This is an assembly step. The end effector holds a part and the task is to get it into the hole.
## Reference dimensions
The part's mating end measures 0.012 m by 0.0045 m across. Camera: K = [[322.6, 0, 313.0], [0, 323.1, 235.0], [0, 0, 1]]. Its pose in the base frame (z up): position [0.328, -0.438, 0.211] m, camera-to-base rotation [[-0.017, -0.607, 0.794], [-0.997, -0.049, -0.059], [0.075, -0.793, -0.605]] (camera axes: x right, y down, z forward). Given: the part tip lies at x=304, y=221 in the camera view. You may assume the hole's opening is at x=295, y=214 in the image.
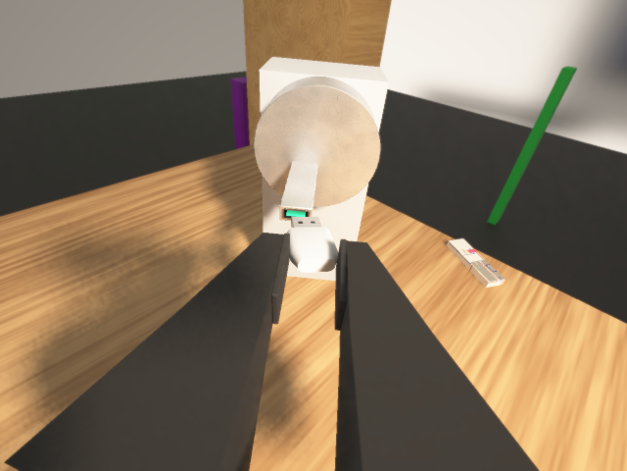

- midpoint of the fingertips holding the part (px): x=313, y=250
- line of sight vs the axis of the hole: 34 degrees
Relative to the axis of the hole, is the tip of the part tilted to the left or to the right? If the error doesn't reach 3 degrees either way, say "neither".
left
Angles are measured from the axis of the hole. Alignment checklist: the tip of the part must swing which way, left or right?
right
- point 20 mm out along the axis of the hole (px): x=290, y=238
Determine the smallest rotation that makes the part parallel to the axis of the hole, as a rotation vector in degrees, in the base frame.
[-1, -8, -12]
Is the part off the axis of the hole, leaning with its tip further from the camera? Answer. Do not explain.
yes
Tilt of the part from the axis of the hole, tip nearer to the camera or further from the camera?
further
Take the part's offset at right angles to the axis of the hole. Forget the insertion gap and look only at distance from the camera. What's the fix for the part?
Move it away from the camera.
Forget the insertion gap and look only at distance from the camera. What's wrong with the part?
Too close to the camera.
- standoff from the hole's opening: 20 mm
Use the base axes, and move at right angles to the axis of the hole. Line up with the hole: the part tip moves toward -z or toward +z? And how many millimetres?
10 mm -z
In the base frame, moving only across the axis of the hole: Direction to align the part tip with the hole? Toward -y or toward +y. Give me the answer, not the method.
+y
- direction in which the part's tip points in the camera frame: [-0.15, -0.49, 0.86]
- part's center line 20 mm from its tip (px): x=311, y=244
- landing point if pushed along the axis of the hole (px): x=308, y=198
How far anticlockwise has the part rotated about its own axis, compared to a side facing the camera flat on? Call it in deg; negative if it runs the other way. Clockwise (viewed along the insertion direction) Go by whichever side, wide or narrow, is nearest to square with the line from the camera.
-17
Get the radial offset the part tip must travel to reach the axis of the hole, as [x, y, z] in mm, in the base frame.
[0.5, 5.7, -10.3]
